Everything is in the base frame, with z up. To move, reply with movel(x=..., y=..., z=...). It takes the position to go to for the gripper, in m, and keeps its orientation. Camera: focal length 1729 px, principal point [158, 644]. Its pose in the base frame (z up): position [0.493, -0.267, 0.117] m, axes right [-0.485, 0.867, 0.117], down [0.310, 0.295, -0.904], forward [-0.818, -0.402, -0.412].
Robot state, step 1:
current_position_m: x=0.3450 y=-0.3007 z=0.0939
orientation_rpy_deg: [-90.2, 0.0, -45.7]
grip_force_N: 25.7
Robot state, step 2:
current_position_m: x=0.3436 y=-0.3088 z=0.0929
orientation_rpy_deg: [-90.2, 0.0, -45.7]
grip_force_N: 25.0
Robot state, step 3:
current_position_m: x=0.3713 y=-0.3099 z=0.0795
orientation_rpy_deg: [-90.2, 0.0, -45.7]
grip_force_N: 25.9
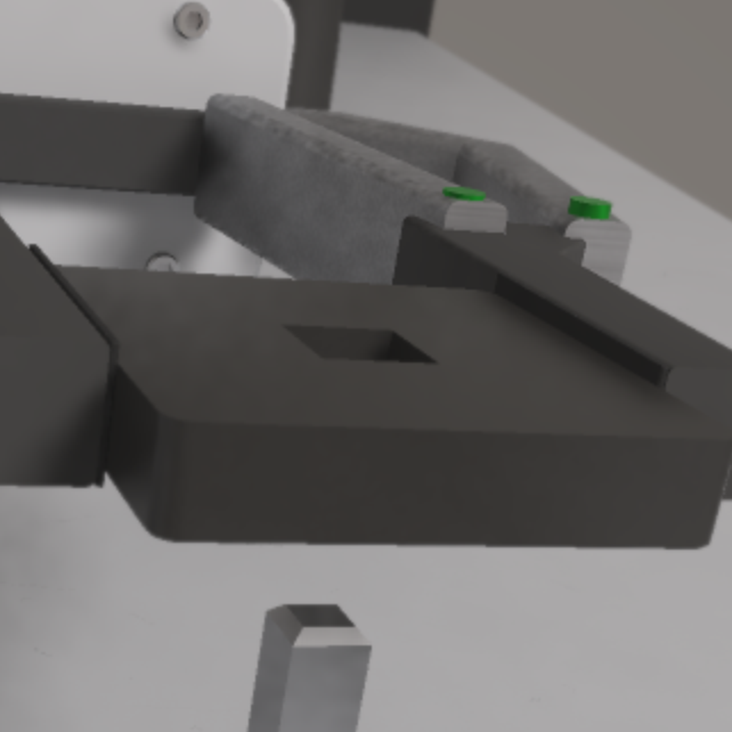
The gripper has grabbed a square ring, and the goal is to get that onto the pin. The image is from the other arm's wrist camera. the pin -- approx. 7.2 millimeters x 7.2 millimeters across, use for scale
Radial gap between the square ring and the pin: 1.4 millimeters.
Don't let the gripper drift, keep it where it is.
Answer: movel(x=0.3713, y=-0.3099, z=0.0795)
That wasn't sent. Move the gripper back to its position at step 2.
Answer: movel(x=0.3436, y=-0.3088, z=0.0929)
